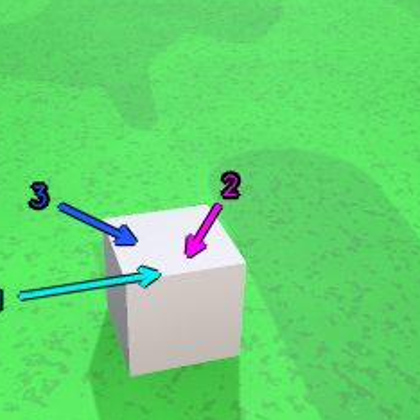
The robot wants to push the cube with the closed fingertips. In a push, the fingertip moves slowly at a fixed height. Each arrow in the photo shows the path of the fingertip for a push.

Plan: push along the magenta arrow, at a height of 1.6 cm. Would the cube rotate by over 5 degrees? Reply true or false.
true
